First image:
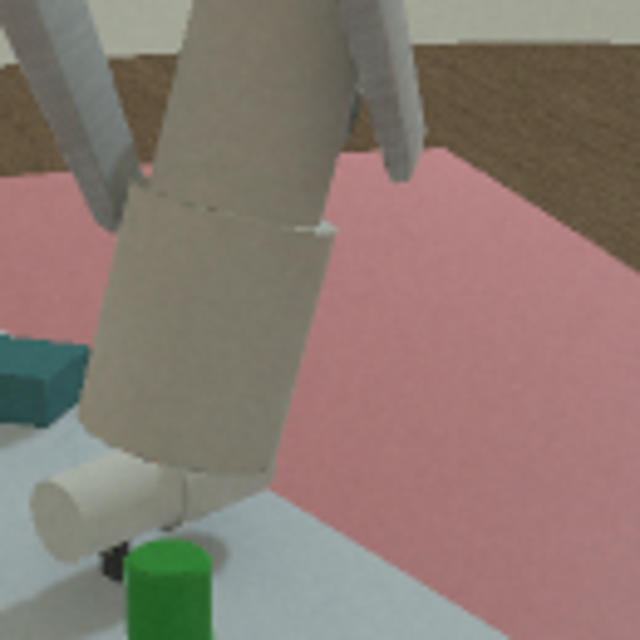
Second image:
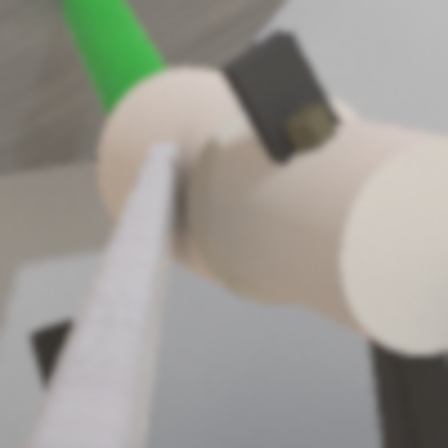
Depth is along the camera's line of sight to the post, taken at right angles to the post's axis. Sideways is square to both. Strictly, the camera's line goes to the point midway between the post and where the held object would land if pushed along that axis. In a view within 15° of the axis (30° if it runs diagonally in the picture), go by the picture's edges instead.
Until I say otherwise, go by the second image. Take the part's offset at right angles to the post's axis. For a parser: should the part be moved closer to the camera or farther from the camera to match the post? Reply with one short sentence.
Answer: It should be moved closer to the camera.
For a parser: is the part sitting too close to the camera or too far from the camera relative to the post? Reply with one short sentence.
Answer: It is too far from the camera.
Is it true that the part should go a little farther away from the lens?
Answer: No
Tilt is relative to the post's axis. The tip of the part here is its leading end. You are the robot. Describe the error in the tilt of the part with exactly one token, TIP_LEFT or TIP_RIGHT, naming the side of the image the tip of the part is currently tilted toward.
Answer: TIP_LEFT
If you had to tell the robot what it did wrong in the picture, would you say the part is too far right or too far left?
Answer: I'd say it's too far right.
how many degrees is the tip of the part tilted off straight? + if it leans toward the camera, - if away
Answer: -4°
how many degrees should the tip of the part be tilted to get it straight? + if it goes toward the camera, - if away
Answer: +4°
